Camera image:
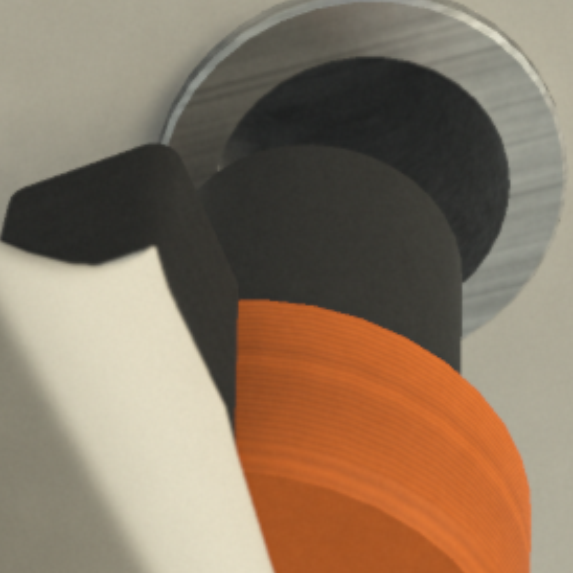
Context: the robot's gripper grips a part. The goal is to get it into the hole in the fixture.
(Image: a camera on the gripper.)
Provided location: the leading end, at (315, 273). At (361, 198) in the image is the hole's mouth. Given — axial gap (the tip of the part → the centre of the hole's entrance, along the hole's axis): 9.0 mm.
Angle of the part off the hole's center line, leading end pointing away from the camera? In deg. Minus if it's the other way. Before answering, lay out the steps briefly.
Leading end at (315, 273)
20 mm back along its center line: (278, 479)
If it were straight, that would be at (340, 454)
The difference has a component of 18.0 px farther from the camera
At about 14.55 px/mm, that's 18.0 / 14.55 = 1.2 mm
Its tail end leans asin(1.2 / 20) = 3° that way, so its leading end points closer to the camera
Answer: -3
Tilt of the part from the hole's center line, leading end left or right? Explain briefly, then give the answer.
Leading end at (315, 273)
20 mm back along its center line: (278, 479)
If it were straight, that would be at (340, 454)
The difference has a component of 66.6 px left
At about 18.03 px/mm, that's 66.6 / 18.03 = 3.7 mm
Its tail end leans asin(3.7 / 20) = 11° that way, so its leading end points right
Answer: right
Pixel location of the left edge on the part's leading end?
(174, 283)
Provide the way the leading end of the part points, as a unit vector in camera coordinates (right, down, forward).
[0.12, -0.68, 0.73]
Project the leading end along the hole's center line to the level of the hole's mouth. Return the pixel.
(305, 207)
